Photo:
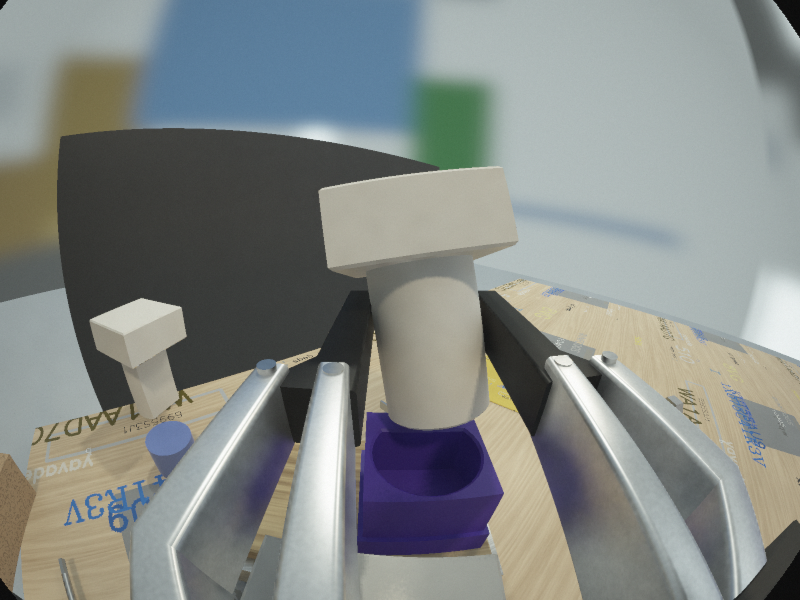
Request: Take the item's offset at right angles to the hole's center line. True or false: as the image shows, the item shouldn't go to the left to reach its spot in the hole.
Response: False

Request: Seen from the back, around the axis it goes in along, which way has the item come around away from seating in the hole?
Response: Clockwise

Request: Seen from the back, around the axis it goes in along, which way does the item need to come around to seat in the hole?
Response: Counterclockwise

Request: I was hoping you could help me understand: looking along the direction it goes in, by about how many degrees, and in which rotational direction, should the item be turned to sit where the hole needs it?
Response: 2° counterclockwise

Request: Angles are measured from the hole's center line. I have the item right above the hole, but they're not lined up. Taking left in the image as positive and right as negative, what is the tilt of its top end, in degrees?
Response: 16°

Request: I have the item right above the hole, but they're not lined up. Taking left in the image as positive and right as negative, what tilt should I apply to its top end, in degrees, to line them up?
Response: -16°

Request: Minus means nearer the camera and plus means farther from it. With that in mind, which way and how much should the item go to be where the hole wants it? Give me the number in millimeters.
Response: -16.2 mm

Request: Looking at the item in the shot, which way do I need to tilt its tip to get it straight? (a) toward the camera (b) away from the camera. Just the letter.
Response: b

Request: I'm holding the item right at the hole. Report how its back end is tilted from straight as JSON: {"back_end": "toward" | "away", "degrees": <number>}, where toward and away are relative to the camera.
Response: {"back_end": "away", "degrees": 13}

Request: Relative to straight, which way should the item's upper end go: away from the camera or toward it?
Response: Its upper end should go toward the camera.
